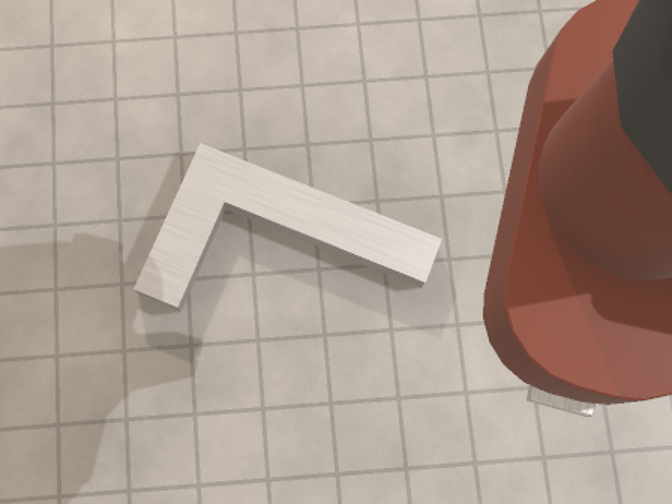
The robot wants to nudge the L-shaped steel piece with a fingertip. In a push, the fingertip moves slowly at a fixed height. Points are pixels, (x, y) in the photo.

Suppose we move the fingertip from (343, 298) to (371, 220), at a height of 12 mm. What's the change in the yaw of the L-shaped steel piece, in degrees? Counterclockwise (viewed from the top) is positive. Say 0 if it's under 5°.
20
